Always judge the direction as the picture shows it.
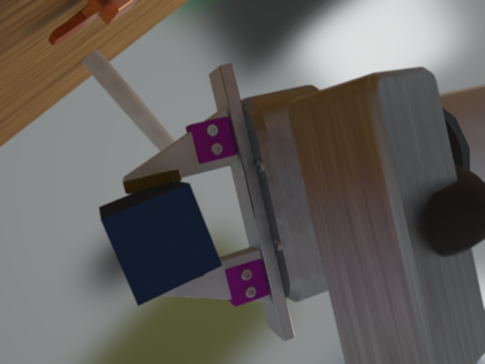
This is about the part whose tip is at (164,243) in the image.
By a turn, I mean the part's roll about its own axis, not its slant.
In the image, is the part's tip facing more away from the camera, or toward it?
toward
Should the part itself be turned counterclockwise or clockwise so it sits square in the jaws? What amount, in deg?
clockwise, 8°
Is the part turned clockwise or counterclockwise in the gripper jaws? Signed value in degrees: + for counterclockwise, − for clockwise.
+8
